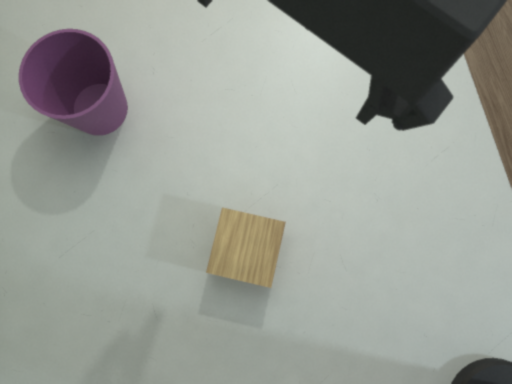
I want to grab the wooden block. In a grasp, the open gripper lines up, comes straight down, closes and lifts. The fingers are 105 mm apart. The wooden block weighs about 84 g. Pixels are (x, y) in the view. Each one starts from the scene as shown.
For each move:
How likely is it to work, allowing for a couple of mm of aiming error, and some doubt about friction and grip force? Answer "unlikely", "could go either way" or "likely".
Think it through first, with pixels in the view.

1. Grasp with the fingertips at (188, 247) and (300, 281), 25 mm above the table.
Way in: clear.
The fingers overlap it by 17 mm from their tips.
Width at the pads: 58 mm
Once gripped, the pads press on it head-on.
Weight: about 84 g
Center of mass: (246, 248), 15 mm horizontally from the middle of where it's gripped
The pads can hold that.
Answer: likely

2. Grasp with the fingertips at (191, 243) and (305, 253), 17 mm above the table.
Way in: clear.
The fingers overlap it by 24 mm from their tips.
Width at the pads: 59 mm
Once gripped, the pads press on it about 10° from head-on.
Weight: about 84 g
Center of mass: (246, 248), 0 mm horizontally from the middle of where it's gripped
The pads can hold that.
Answer: likely

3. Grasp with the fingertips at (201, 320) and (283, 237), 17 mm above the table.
Way in: a finger hits the wooden block at (285, 224).
Answer: unlikely

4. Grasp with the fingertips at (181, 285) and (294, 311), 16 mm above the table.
Way in: clear.
Between the pads: nothing. They close 10 mm to the side of it.
Answer: unlikely

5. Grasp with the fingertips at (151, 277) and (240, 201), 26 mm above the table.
Way in: clear.
The fingers overlap it by 16 mm from their tips.
They meet a corner or a slope.
That's too steep for friction to hold.
Answer: unlikely

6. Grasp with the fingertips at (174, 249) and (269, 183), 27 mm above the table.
Way in: clear.
The fingers overlap it by 14 mm from their tips.
They meet a corner or a slope.
That's too steep for friction to hold.
Answer: unlikely

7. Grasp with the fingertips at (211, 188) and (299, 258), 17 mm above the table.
Way in: clear.
The fingers overlap it by 24 mm from their tips.
They meet a corner or a slope.
That's too steep for friction to hold.
Answer: unlikely

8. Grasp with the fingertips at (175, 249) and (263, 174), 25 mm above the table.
Way in: clear.
The fingers overlap it by 16 mm from their tips.
They only catch its edge, so the first finger pushes it aside.
Answer: unlikely
